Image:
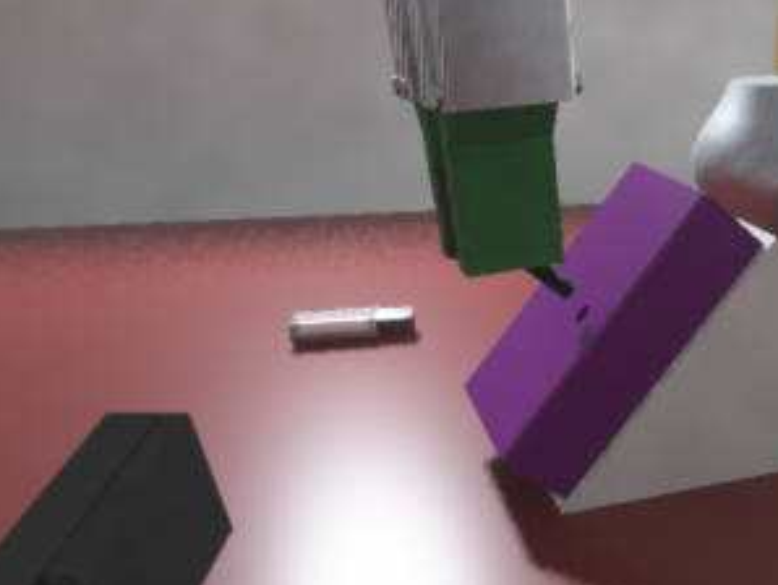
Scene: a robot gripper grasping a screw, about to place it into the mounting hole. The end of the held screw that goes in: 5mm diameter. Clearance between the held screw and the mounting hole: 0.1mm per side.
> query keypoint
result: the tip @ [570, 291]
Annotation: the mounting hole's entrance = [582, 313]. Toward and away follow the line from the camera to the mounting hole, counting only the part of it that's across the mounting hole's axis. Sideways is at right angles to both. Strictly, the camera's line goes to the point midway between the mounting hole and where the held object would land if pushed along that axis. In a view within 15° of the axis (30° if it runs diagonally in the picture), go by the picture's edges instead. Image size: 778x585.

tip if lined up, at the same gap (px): [566, 302]
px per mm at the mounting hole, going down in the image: 3.9
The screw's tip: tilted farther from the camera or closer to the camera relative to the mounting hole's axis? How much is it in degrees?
Unclear from this view: probably between 13° closer and 21° farther. I'd look again from closer, or from another side.
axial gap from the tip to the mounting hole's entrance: 5 mm
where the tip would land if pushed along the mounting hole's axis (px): [586, 303]
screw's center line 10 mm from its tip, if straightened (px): [539, 269]
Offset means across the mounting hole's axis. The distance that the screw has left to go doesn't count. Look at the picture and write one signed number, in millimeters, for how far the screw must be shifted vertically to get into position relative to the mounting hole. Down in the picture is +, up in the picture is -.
+3 mm
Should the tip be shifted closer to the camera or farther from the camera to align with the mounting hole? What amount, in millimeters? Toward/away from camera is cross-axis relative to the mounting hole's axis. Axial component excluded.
closer, 2 mm
